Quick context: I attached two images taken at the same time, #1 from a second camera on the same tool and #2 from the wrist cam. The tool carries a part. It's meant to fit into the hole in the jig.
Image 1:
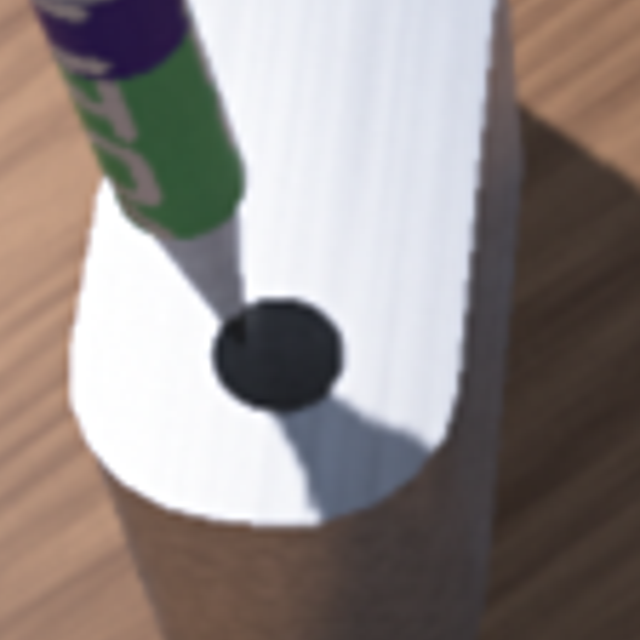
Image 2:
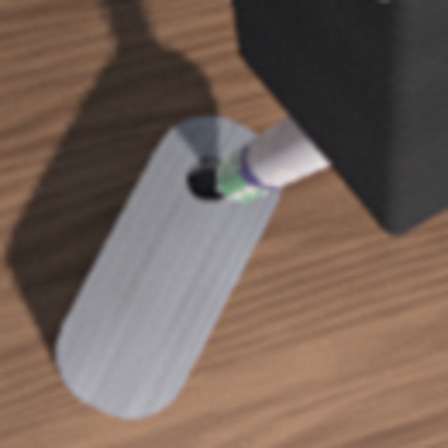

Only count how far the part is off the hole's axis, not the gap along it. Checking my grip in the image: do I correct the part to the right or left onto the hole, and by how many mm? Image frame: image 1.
Right, 2.0 mm
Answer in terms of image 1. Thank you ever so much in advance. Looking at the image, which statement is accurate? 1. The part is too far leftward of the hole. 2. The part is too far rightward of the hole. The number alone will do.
1
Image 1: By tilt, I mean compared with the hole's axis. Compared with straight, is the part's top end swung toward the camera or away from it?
The top end is swung away from the camera.
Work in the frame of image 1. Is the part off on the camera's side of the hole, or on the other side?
the other side
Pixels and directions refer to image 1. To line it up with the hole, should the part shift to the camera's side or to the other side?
the camera's side
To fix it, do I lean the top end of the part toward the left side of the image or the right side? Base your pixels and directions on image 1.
Right side
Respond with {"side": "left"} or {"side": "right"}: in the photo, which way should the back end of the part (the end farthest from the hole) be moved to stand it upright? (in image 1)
{"side": "right"}
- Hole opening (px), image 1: (277, 354)
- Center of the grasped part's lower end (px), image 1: (240, 339)
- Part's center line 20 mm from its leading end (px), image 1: (176, 171)
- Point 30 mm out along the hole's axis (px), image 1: (219, 107)
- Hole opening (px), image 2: (209, 179)
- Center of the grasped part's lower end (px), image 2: (219, 189)
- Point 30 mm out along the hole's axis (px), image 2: (234, 145)
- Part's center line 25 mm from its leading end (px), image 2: (249, 172)
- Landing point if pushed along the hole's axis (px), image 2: (219, 189)
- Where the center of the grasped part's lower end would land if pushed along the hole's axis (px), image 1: (240, 340)
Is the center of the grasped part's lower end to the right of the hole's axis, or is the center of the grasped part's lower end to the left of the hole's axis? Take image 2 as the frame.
Right
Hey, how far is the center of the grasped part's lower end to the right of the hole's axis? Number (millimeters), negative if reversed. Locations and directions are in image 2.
+1.8
